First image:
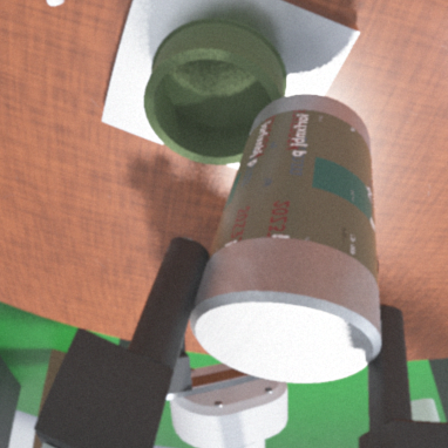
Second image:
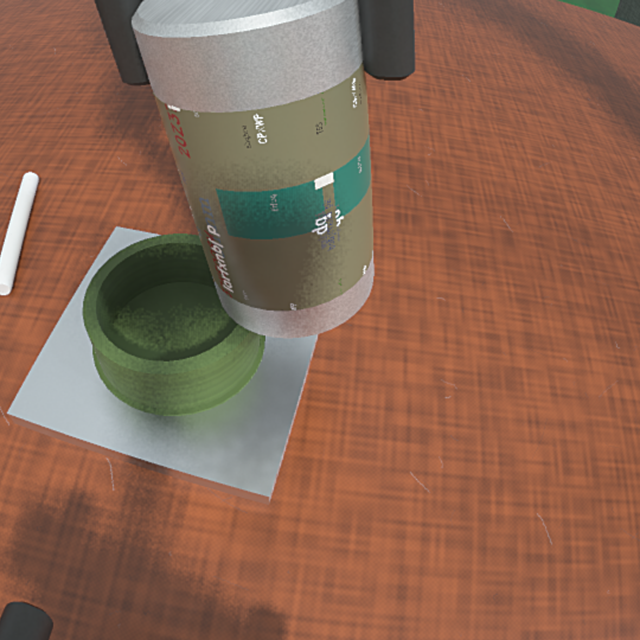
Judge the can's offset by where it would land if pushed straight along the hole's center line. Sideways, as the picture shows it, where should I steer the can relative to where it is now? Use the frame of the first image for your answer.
Further left

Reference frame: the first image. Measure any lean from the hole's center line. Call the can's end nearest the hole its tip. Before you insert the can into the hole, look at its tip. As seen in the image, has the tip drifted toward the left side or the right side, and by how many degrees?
The right side, 10 degrees

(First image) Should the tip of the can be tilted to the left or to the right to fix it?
The tip should be tilted to the left.

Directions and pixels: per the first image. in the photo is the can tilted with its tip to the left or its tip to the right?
right

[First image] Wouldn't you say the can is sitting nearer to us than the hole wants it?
No

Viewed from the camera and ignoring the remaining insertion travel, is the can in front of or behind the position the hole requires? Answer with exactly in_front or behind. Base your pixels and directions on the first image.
behind

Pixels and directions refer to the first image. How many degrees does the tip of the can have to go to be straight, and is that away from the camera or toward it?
4°, toward the camera

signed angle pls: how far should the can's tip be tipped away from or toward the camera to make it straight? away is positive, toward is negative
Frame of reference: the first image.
-4°

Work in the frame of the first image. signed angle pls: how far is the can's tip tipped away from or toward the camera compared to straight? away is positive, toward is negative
+4°
